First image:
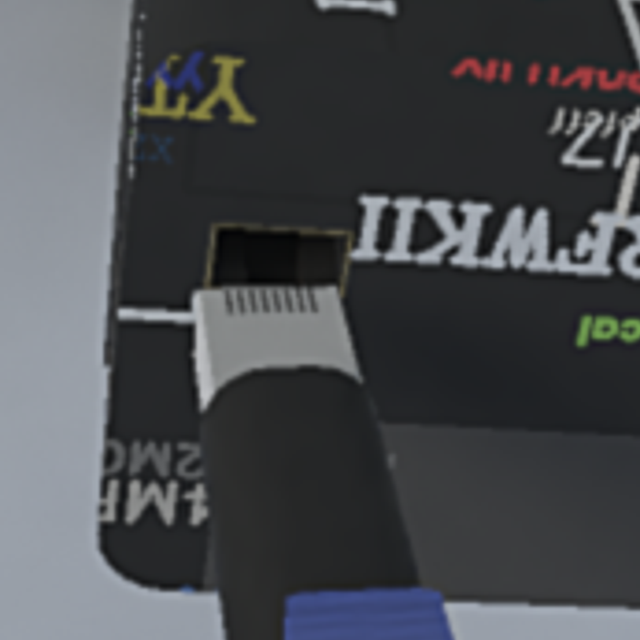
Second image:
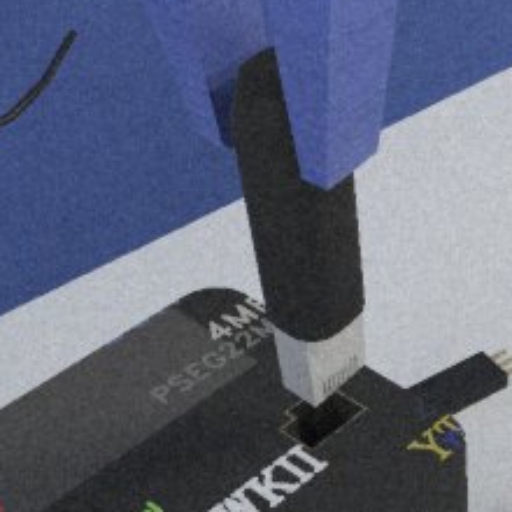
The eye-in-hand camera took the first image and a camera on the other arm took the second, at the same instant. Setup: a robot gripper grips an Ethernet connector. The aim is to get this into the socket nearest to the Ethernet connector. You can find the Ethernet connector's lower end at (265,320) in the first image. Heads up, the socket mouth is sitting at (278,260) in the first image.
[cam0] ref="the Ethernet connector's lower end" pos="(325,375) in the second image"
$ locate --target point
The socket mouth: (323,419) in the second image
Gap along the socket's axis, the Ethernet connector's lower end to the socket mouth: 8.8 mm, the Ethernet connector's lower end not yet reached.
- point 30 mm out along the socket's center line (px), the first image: (289,507)
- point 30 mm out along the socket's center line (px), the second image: (298,267)

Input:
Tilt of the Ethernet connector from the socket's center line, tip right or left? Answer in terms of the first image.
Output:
left
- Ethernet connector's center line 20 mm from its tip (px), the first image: (294,468)
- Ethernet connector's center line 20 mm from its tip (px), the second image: (312,282)
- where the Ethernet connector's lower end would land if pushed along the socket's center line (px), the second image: (331,415)

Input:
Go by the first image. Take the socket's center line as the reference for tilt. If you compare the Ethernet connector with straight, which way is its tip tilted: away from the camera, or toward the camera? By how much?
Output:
Away from the camera, 6 degrees

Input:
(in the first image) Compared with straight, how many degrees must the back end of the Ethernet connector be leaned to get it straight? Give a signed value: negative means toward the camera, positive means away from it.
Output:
+6°

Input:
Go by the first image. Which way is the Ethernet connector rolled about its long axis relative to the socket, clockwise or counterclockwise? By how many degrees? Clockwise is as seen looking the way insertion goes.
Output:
2 degrees counterclockwise
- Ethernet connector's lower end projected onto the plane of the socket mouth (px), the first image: (263,255)

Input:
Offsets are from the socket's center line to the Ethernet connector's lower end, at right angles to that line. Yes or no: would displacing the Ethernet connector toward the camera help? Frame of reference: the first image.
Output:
No

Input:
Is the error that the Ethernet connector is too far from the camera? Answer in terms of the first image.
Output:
No

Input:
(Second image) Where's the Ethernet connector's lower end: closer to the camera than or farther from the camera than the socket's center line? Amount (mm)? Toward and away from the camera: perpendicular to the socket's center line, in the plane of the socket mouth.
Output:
1 mm farther
